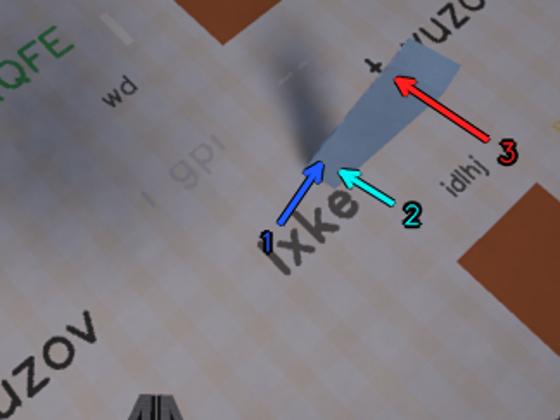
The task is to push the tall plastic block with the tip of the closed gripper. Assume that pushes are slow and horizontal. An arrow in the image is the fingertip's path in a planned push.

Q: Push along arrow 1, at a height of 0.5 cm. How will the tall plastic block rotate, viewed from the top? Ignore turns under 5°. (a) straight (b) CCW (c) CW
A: c
